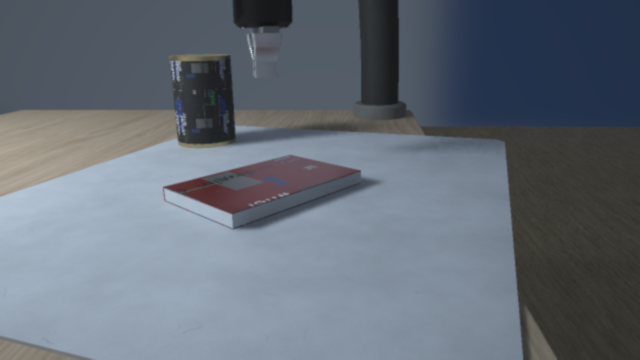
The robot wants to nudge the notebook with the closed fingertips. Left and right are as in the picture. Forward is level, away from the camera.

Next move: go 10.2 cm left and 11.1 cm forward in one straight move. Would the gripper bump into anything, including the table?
Yes
